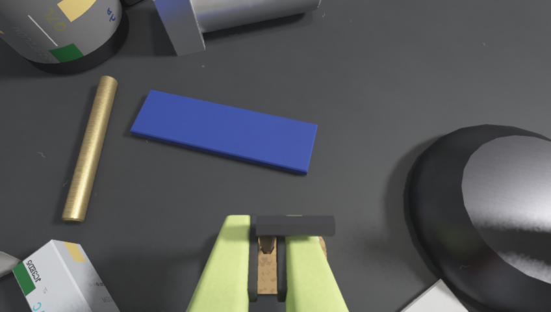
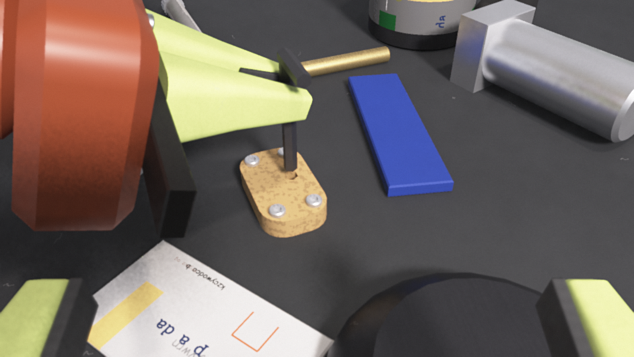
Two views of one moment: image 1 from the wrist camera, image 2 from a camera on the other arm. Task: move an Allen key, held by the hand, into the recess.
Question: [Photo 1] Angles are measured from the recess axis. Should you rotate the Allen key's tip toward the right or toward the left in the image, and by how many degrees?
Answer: Toward the right, 1.7°
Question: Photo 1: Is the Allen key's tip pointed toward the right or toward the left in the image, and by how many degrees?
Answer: Toward the left, 1.7°
